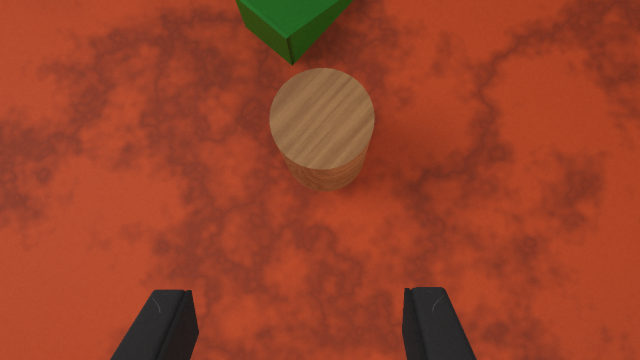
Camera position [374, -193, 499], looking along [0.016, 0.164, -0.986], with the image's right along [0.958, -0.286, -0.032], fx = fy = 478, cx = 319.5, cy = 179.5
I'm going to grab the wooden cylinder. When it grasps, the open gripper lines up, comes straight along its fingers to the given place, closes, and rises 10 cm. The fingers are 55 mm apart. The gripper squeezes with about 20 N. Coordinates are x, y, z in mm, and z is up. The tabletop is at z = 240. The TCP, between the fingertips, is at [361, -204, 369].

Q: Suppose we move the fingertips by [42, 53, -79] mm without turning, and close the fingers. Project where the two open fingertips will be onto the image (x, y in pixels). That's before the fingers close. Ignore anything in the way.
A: [308, 147] and [431, 145]

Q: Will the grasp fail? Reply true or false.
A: true
